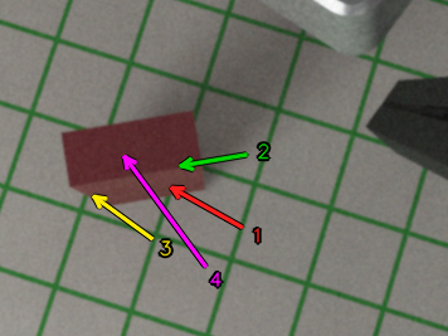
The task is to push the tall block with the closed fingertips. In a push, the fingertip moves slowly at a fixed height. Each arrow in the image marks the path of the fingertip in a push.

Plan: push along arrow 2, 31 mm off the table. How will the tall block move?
It slides along with almost no turn.
